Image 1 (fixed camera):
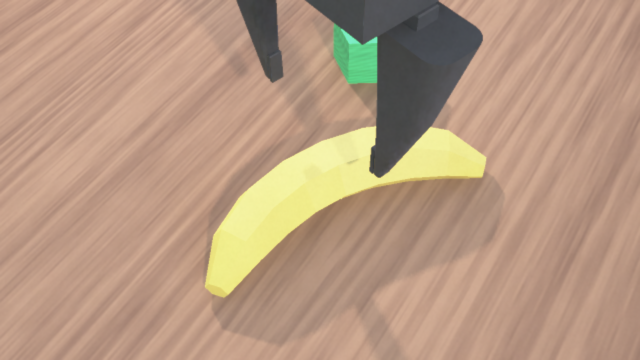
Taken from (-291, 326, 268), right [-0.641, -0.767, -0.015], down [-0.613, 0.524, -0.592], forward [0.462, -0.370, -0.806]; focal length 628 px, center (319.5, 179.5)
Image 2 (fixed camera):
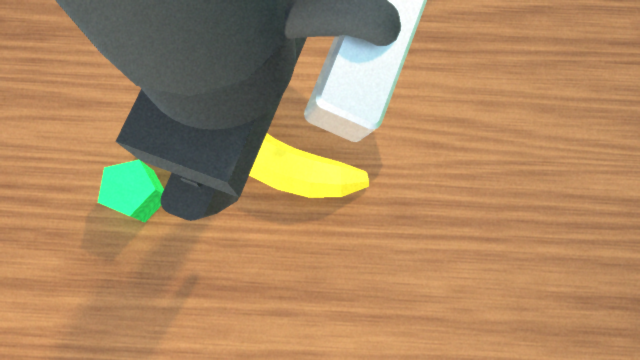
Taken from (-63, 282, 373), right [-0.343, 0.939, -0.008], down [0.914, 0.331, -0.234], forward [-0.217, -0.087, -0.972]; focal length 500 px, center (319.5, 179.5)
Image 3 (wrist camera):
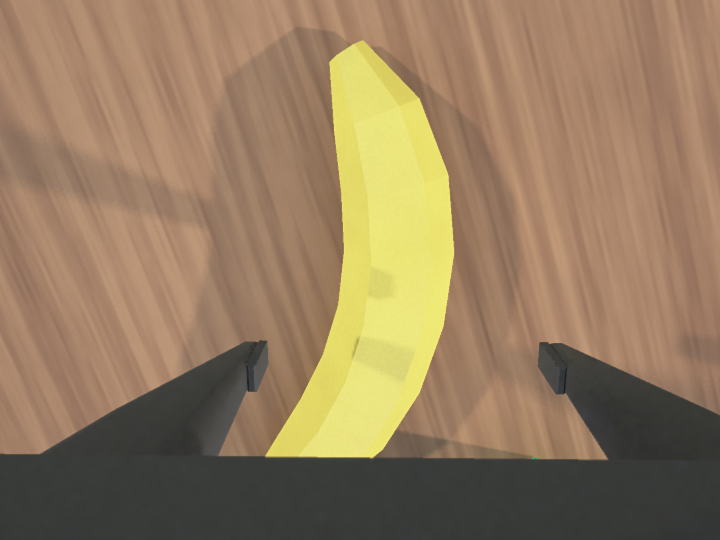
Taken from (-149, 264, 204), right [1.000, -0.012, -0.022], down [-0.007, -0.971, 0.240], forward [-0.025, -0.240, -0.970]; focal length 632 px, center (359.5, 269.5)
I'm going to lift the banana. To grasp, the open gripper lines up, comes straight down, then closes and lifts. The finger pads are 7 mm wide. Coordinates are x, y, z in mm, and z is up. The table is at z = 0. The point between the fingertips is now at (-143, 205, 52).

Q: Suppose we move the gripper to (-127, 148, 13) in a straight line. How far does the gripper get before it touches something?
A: About 45 mm
